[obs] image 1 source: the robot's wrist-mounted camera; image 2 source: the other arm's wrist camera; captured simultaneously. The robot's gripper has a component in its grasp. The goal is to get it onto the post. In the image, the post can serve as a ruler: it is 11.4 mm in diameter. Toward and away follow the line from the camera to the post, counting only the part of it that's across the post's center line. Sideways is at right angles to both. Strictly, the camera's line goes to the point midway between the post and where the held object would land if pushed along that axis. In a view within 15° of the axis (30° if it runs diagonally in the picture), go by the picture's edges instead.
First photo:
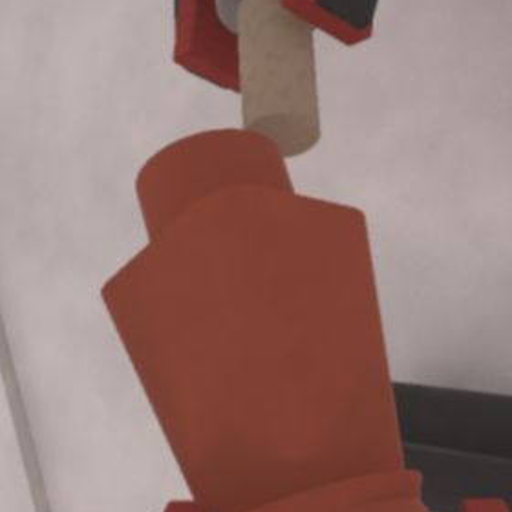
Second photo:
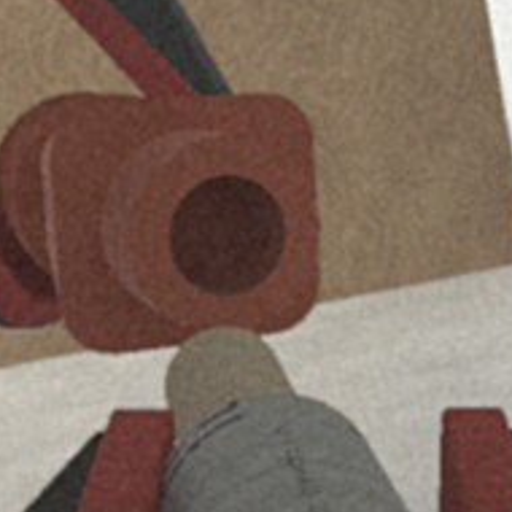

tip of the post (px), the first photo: (282, 139)
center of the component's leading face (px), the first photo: (209, 172)
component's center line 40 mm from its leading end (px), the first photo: (292, 450)
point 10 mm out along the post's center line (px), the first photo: (285, 200)
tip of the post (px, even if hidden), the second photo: (222, 379)
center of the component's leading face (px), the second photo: (228, 235)
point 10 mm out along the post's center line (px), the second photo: (207, 342)
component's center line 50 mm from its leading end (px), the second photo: (114, 194)
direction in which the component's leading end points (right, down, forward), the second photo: [0.36, 0.09, -0.93]
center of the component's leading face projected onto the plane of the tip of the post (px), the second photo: (242, 261)
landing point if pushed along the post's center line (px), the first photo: (208, 117)
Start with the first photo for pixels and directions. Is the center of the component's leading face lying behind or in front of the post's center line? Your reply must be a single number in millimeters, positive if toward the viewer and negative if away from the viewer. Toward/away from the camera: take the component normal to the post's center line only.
6.1
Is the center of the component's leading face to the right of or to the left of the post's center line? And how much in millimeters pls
left, 10.4 mm
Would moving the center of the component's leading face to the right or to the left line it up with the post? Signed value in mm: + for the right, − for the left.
10.4
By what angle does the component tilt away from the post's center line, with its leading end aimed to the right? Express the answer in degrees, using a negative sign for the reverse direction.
-13
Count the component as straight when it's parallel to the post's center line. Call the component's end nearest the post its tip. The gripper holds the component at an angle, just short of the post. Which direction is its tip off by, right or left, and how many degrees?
Left, 13 degrees
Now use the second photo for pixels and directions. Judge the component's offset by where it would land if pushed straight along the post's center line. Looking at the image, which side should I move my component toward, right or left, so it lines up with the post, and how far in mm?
Left, 6.5 mm
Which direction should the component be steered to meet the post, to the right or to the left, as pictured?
It should be steered to the left.
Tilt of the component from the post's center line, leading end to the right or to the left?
right
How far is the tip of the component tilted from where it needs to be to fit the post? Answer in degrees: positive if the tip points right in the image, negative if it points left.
+12°
